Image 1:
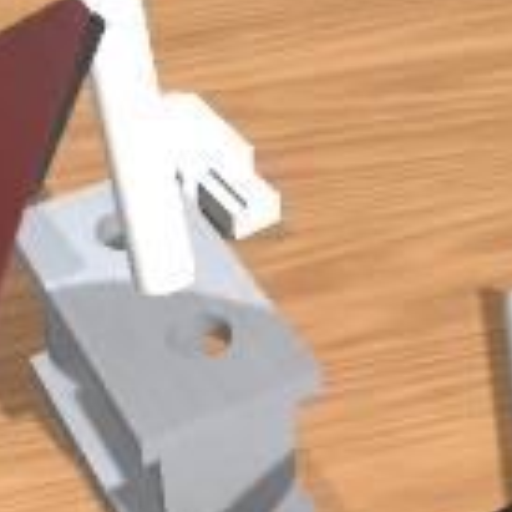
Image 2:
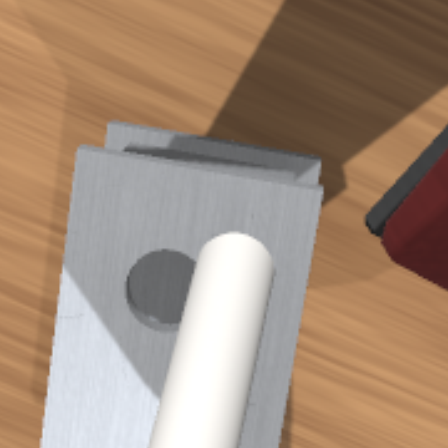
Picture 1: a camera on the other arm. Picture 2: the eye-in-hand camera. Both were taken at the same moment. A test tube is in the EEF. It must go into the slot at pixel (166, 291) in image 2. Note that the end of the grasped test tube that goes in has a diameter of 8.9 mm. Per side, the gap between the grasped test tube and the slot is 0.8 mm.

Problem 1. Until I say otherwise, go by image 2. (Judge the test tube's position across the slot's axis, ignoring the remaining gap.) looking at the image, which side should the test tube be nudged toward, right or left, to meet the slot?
left

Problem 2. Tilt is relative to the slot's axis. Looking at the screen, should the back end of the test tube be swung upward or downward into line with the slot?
upward

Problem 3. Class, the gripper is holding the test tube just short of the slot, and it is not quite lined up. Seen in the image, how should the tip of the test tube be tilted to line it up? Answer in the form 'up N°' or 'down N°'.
down 23°

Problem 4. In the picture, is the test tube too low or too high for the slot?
It's too high in the picture.

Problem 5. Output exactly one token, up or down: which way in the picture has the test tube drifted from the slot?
up

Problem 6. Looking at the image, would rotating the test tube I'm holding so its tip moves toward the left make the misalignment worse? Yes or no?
No

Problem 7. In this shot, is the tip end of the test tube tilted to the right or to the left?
It's tilted to the right.

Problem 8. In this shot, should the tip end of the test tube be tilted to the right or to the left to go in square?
It should be tilted to the left.
